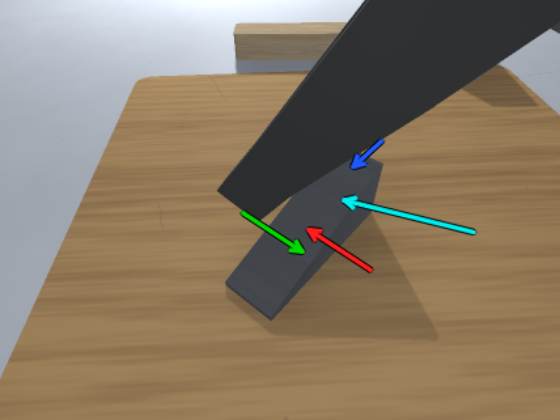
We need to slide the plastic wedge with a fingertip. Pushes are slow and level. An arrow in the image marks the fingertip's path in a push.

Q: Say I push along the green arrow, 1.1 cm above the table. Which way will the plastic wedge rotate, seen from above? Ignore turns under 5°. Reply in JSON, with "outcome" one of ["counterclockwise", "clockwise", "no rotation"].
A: {"outcome": "counterclockwise"}

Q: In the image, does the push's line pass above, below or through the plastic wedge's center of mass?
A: Below it

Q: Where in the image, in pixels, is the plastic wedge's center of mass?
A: [319, 217]

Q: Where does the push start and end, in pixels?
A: From [243, 213] to [302, 251]
